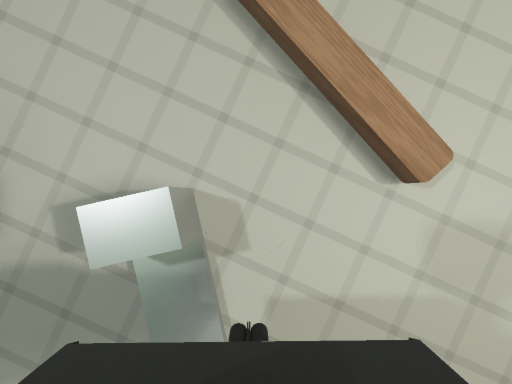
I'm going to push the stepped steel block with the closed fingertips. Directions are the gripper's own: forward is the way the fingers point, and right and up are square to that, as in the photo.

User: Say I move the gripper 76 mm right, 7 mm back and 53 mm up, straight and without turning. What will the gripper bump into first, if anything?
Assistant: Nothing

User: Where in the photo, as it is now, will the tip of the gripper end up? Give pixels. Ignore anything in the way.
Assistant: (409, 224)

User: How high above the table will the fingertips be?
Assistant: 53 mm

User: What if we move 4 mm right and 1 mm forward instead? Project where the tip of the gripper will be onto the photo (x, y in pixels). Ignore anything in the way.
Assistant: (257, 331)

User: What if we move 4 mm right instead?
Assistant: (256, 332)

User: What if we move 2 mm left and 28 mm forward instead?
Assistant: (246, 311)

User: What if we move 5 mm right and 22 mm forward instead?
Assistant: (257, 315)

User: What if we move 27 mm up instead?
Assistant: (248, 277)

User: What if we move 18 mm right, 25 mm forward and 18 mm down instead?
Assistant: (282, 344)
